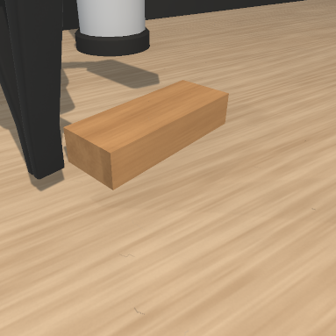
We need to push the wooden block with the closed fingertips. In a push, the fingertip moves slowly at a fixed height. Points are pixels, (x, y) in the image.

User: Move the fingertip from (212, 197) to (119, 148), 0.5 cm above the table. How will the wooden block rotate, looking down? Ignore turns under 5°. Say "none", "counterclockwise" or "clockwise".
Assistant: clockwise
